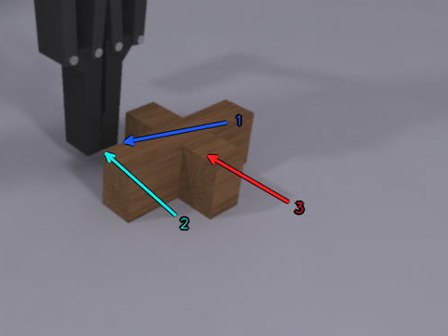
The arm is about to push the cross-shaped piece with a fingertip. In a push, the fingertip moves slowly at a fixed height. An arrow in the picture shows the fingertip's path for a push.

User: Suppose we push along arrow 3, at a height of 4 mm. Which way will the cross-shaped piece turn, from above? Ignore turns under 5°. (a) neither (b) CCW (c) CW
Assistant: b
